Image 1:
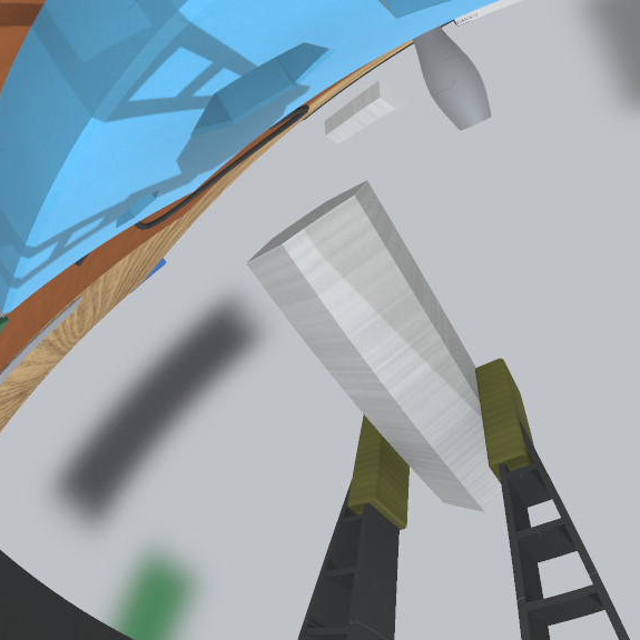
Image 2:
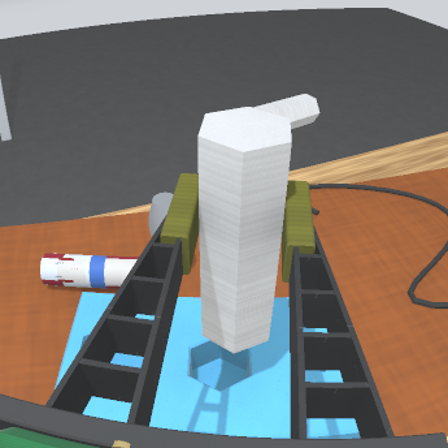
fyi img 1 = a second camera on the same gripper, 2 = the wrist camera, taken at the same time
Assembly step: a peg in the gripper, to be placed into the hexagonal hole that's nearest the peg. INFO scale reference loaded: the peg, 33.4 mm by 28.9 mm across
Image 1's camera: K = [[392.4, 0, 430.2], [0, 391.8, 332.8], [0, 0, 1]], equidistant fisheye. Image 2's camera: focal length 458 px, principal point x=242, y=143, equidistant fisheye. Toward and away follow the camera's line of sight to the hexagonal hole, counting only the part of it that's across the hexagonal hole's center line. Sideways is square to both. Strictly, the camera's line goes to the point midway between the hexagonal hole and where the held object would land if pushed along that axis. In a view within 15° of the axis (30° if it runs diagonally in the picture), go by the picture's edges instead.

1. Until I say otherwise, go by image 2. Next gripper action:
Turn the peg 5.7° counterclockwise, as seen from its rear end. Shift the peg 0.74 cm left. Then slide it straight in.

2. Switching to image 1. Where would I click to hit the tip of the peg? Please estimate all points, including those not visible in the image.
x=307, y=219

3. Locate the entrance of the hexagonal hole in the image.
x=262, y=89

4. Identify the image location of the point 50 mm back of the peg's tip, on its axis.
x=414, y=378

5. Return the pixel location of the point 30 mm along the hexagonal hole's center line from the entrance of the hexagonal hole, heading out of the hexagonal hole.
x=332, y=202

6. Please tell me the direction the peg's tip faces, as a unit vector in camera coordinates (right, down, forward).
[-0.46, -0.75, -0.47]

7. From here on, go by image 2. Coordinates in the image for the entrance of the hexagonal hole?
x=219, y=361

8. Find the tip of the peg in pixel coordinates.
x=236, y=323

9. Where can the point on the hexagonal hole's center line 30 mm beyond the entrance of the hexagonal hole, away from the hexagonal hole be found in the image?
x=220, y=324

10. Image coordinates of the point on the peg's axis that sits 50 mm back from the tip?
x=240, y=239

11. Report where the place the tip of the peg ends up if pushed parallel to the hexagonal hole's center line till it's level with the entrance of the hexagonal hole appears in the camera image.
x=234, y=361

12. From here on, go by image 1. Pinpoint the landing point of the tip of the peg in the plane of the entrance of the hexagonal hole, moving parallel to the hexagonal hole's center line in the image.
x=237, y=109

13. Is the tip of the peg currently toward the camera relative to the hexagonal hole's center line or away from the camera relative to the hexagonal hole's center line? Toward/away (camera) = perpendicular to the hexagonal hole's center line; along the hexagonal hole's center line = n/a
Away

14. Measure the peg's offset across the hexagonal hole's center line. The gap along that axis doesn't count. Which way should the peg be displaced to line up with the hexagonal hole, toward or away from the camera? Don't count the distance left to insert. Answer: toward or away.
toward
